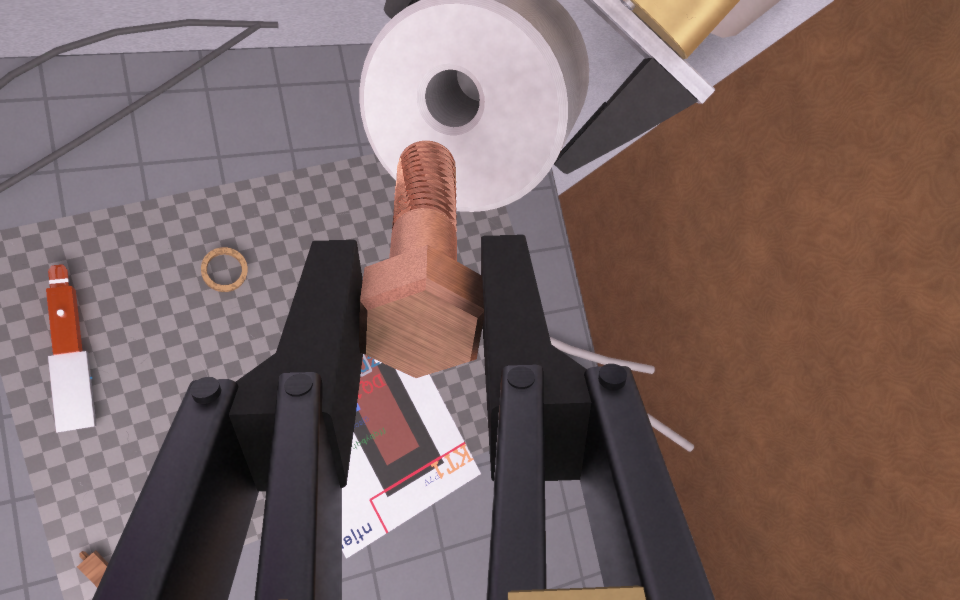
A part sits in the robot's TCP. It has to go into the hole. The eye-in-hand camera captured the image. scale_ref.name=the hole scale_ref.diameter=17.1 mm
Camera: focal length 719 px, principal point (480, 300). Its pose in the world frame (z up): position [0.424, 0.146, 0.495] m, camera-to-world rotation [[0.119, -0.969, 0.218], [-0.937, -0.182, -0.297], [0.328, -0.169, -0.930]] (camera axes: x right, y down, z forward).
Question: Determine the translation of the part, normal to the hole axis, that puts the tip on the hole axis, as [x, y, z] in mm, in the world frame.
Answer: [8.6, 4.2, 6.2]
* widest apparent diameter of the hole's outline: 59 px
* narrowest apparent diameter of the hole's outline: 54 px
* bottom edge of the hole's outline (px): (450, 128)
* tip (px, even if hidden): (426, 164)

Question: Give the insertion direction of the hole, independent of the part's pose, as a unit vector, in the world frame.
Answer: [0.66, -0.40, -0.64]

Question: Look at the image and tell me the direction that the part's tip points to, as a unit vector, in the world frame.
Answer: [0.80, -0.07, -0.59]
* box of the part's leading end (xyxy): [400, 141, 453, 187]

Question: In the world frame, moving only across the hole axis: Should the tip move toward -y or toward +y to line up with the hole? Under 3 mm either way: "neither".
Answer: +y

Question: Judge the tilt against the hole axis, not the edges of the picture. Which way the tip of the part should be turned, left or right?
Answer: It should be turned to the right.
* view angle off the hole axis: 20°
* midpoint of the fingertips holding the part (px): (422, 277)
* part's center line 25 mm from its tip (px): (424, 218)

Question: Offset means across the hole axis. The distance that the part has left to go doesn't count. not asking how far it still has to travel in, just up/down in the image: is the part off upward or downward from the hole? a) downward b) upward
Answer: a

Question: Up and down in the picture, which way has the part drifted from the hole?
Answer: Down
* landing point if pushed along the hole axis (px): (453, 138)
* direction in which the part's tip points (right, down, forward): [-0.04, -0.67, 0.75]
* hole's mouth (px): (450, 100)

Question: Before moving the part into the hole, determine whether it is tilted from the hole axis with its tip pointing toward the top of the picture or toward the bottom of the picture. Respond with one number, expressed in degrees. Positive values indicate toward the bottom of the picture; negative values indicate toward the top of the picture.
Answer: -14
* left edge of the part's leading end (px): (400, 166)
